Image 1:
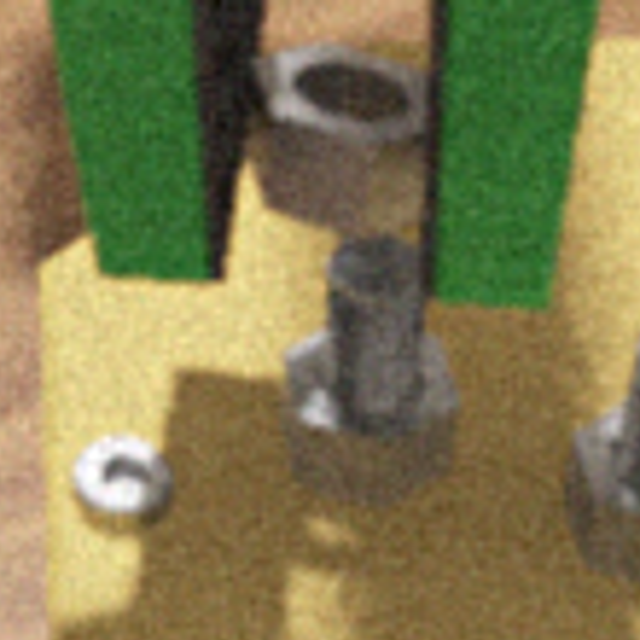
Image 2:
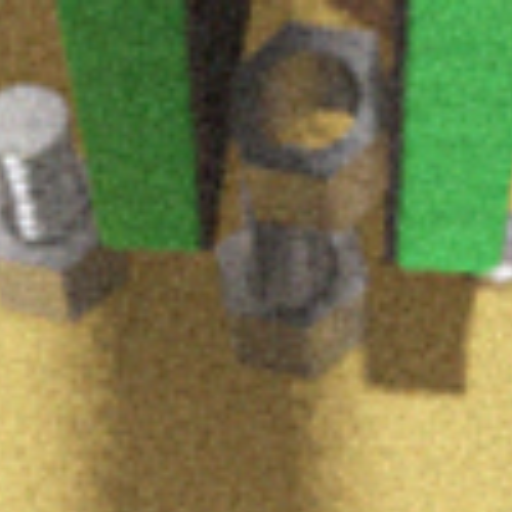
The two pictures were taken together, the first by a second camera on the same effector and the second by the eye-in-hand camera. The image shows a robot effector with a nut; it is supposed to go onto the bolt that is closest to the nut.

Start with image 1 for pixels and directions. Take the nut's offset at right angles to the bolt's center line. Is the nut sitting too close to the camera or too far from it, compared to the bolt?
Too far
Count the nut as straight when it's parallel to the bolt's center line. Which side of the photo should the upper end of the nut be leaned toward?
The left.
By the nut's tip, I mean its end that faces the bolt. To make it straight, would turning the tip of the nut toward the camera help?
No
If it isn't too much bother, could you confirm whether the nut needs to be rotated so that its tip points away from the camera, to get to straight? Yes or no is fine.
Yes
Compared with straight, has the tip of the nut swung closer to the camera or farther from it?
closer
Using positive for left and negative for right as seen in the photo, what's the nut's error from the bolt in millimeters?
+3 mm
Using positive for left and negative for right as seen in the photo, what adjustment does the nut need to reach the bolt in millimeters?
-3 mm
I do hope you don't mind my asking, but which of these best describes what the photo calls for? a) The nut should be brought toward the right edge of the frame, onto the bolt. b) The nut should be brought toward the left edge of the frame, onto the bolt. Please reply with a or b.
a
